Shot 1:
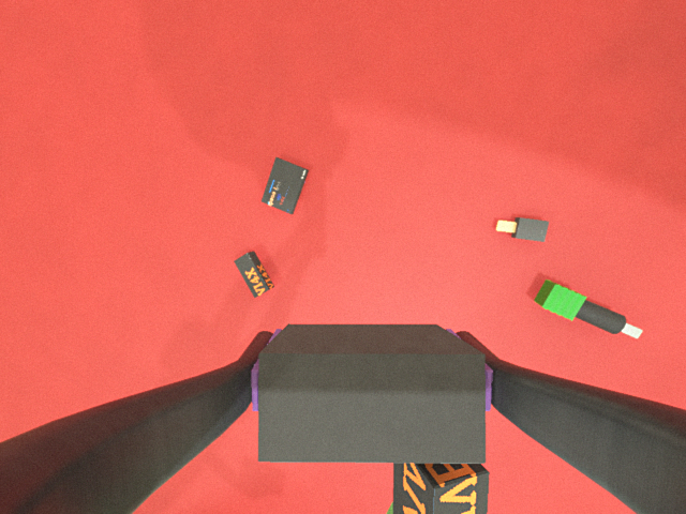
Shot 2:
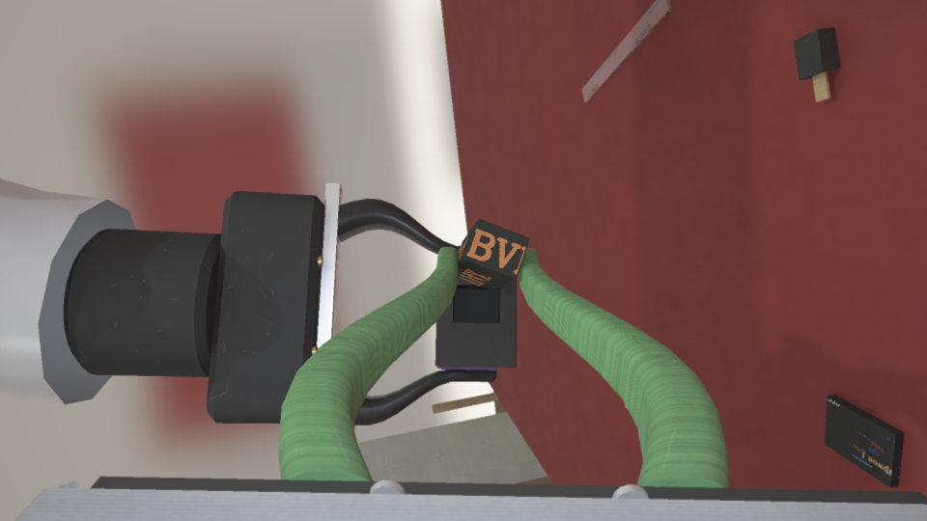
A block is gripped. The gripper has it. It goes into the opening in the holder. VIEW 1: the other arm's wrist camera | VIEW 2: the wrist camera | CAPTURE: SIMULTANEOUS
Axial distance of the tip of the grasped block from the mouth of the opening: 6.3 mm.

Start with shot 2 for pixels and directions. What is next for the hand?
Swing the block's rear end 8.2° left, pivoting on its tip. Turn it 18.9° counterclockwise, as seen from its rear end. Shift the block 13.9 mm down in the image. Then slide it straight in.
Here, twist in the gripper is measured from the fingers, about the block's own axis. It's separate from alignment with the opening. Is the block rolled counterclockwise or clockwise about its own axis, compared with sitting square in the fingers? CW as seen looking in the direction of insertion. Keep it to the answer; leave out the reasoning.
Clockwise
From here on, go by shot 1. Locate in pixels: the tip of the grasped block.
[438, 450]
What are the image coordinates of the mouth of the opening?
[378, 422]
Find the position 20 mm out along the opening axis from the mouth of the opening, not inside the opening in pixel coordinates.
[378, 509]
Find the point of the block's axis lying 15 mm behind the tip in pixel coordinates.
[436, 508]
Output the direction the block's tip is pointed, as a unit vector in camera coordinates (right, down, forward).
[0.00, -0.99, -0.11]
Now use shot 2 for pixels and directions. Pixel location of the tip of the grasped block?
[477, 266]
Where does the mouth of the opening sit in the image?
[476, 303]
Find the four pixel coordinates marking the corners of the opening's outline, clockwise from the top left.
[453, 284], [500, 285], [500, 323], [452, 322]
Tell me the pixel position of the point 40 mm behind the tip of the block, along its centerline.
[497, 248]
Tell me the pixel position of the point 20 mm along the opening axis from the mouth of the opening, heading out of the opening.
[477, 299]
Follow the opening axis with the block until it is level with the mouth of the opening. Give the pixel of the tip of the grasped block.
[477, 268]
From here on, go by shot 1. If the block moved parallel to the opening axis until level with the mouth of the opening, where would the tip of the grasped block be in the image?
[437, 423]
